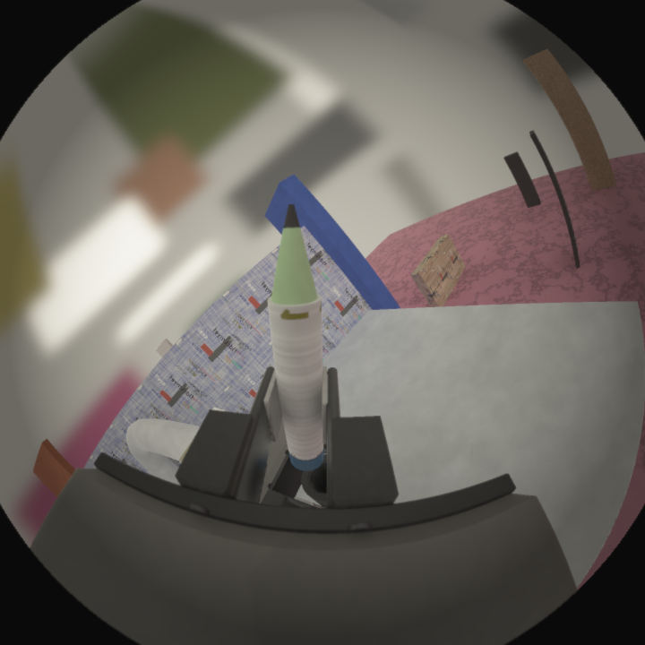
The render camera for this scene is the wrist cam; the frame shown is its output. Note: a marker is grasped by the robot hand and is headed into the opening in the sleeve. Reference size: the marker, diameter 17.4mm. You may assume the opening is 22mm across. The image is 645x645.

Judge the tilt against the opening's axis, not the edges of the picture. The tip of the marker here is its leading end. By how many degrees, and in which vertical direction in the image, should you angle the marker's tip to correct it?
6° up

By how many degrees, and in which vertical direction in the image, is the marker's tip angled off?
6° down

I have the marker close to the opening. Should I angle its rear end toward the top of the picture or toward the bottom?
Bottom

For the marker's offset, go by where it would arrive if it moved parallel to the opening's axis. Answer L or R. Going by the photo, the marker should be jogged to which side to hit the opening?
R

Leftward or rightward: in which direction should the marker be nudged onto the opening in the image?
Rightward

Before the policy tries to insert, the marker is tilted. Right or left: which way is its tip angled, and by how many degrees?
Left, 17 degrees

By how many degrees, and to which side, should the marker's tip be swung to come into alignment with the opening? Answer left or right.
17 degrees, right
